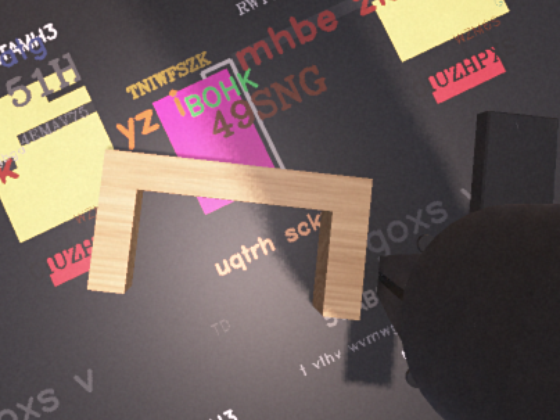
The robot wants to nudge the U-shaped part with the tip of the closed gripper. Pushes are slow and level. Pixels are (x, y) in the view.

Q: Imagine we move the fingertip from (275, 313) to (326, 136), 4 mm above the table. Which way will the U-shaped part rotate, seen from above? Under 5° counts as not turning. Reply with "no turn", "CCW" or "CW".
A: CCW
